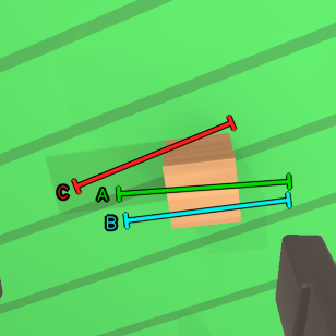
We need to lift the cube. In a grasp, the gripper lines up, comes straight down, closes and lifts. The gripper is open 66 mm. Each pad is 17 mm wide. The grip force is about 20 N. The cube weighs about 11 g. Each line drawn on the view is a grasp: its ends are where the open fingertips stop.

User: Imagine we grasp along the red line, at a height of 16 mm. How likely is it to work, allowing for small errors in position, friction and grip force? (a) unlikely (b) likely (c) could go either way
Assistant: a
